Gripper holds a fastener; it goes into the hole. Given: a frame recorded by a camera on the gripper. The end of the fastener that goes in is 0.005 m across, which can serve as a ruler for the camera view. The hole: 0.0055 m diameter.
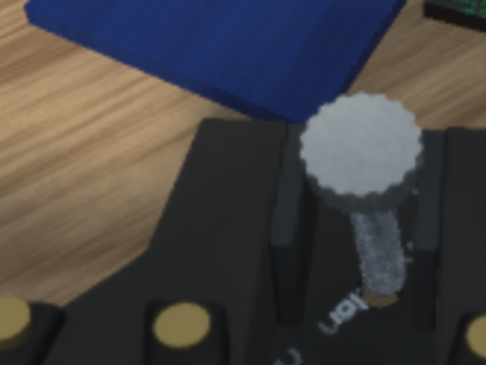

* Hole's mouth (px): [380, 286]
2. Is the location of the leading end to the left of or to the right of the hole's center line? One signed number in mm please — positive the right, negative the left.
0
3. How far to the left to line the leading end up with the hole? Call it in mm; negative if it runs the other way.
0
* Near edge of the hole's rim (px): [380, 306]
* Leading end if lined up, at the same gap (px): [380, 278]
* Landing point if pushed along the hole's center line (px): [384, 285]
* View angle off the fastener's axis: 26.5°
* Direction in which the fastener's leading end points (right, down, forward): [0.04, 0.54, 0.84]
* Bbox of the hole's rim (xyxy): [357, 266, 403, 306]
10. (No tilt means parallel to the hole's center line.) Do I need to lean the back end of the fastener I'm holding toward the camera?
No.
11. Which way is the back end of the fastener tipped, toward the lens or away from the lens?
Toward the lens
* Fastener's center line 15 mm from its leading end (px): [373, 216]
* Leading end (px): [384, 277]
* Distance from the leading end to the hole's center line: 1 mm
